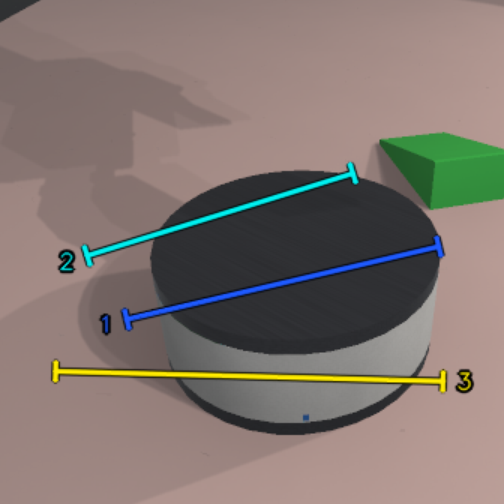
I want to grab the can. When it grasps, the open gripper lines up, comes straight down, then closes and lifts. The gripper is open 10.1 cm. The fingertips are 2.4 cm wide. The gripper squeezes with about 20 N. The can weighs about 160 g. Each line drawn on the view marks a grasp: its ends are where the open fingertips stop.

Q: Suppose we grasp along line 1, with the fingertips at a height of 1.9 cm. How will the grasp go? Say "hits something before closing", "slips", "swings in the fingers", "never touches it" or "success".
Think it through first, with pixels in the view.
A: Open fingertips: [126, 319] and [438, 246]
Way in: clear.
The fingers overlap it by 1.6 cm from their tips.
Width at the pads: 8.4 cm
Once gripped, the pads press on it head-on.
Weight: about 160 g
Center of mass: [300, 283], 0.0 cm horizontally from the middle of where it's gripped
The pads can hold that.
Answer: success
